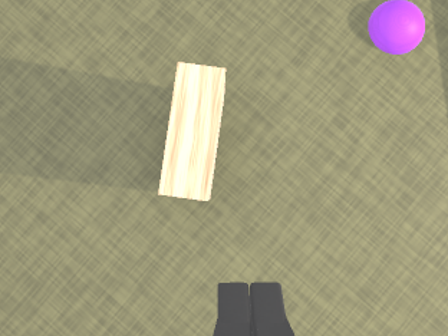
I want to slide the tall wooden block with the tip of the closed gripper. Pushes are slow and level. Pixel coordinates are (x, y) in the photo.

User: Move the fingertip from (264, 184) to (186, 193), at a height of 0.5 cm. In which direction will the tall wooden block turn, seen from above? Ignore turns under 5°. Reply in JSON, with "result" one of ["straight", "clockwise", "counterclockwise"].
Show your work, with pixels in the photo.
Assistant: In the photo, it goes mostly left.
The center of mass is at (195, 139). Projected to the push's height, it's at (198, 144).
The push's line passes below the center of mass.
Pushing left, below the center of mass, turns it clockwise.
Answer: {"result": "clockwise"}
